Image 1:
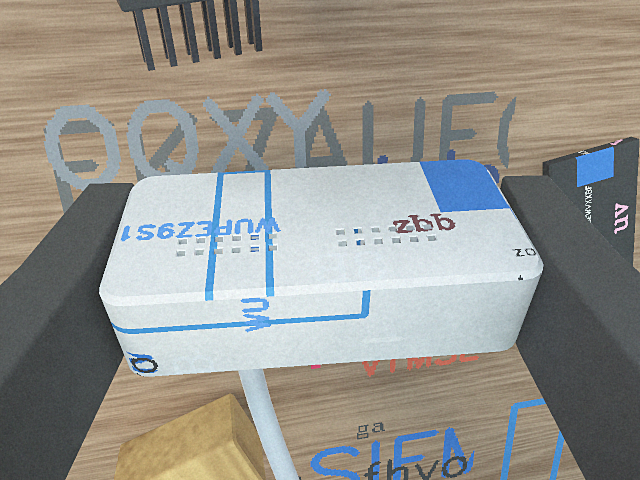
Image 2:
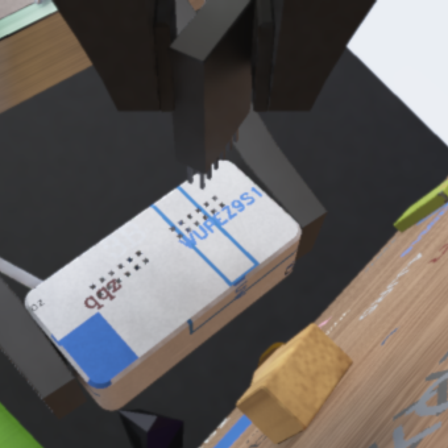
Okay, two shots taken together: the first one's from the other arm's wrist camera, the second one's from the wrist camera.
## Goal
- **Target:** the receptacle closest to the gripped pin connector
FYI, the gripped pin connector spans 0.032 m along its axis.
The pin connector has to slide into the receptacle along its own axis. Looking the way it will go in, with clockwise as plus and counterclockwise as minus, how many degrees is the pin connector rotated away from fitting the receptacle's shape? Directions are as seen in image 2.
-19°
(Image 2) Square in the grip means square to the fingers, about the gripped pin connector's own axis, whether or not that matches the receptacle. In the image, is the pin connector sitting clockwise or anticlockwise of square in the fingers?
clockwise
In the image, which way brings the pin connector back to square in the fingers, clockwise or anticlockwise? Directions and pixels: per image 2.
anticlockwise
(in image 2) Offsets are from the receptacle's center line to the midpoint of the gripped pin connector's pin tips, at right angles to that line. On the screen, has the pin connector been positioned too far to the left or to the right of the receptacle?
It has been positioned too far to the right.
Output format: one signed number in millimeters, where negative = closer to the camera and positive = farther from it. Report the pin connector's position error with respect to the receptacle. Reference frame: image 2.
-4.1
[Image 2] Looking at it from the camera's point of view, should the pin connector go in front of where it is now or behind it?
behind
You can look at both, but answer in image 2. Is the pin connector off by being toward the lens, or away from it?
Toward the lens, 4.1 mm.
